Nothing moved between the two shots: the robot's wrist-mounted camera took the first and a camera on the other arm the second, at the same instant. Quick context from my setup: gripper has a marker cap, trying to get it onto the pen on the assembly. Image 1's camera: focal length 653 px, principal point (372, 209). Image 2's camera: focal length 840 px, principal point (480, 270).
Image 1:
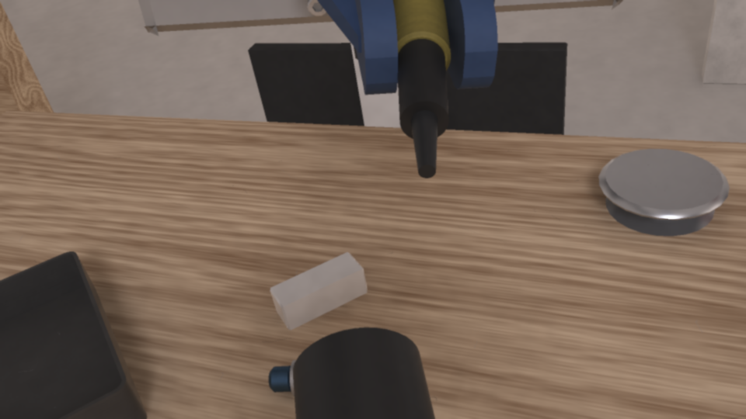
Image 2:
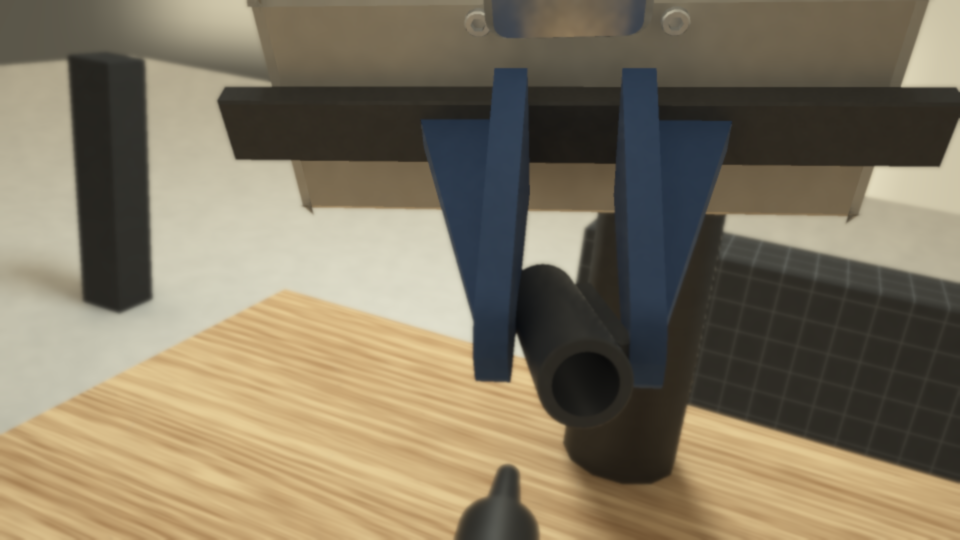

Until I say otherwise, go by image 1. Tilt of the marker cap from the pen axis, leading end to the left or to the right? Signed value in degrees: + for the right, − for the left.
-10
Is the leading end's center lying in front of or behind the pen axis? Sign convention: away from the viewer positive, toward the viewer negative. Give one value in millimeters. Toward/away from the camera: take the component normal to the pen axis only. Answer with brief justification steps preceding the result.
Image 1: leading end at (356, 364), pen at (427, 171)
Image 2: leading end at (585, 384), pen at (508, 475)
Let g be the gap along the axis, d the offset away from image 1's camera, and s the offset to the right in image 1
s ≈ -7.7 mm
In image 1 it looks 18.1 mm out along the axis: 0.65 g + 0.76 d + 0.05 s = 18.1
In image 2 it looks 12.6 mm out along the axis: 0.45 g - 0.89 d - 0.12 s = 12.6
Solving: g = 27.5 mm, d = 0.8 mm
Answer: 0.8
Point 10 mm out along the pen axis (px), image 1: (430, 228)
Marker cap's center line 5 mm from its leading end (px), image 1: (363, 411)
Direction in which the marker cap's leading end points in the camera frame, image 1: [-0.15, -0.68, 0.72]
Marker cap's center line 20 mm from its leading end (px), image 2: (560, 335)
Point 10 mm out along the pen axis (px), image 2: (515, 432)
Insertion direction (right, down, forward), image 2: [-0.11, 0.22, -0.97]
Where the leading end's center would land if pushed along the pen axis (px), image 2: (590, 487)
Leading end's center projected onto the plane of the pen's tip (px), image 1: (365, 176)
